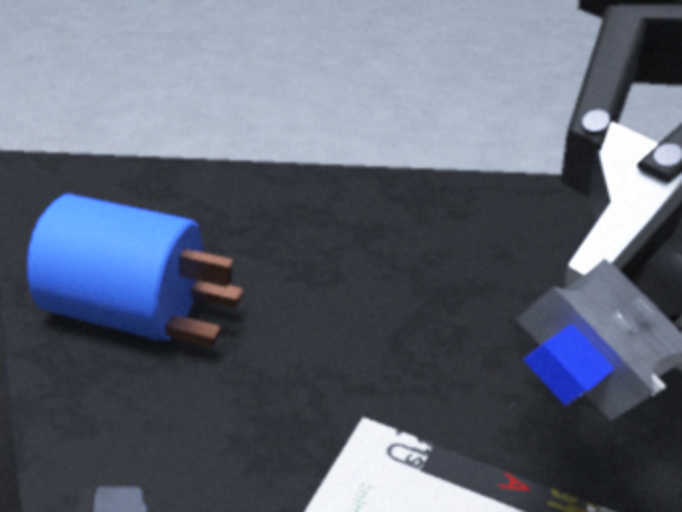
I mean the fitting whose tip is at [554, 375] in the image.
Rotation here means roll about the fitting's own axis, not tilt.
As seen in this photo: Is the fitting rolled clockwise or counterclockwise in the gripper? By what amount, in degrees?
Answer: clockwise, 16°
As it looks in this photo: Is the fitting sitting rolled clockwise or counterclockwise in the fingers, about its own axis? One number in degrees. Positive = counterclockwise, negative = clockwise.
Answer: -16
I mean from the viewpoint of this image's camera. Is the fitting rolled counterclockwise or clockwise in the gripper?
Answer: clockwise
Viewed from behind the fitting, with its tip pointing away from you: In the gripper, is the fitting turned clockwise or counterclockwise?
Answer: counterclockwise
